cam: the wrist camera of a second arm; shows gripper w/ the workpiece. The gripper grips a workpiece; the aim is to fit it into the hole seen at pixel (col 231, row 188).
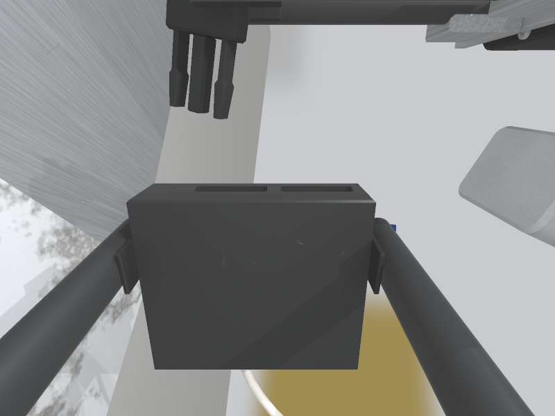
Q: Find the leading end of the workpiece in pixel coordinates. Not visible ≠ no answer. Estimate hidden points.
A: (198, 112)
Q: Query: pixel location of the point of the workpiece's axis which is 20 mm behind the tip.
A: (203, 54)
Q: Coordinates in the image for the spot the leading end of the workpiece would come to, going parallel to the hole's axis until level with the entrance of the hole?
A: (203, 179)
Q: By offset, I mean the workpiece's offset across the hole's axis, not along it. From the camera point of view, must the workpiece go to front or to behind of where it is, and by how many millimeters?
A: To front, 16.9 mm
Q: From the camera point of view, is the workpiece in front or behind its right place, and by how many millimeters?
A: Behind, 16.9 mm
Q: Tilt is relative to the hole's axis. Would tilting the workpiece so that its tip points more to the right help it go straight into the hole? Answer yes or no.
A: yes
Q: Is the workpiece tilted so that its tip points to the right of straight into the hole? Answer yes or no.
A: no
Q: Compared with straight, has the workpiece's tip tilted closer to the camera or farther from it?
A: Farther from the camera.
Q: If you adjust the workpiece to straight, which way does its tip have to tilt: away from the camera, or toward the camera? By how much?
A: Toward the camera, 6.3 degrees
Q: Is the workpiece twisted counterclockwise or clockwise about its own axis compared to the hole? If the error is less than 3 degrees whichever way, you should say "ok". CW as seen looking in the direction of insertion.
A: Clockwise
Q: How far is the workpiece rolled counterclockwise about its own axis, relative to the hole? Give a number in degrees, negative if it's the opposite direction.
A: -23.5
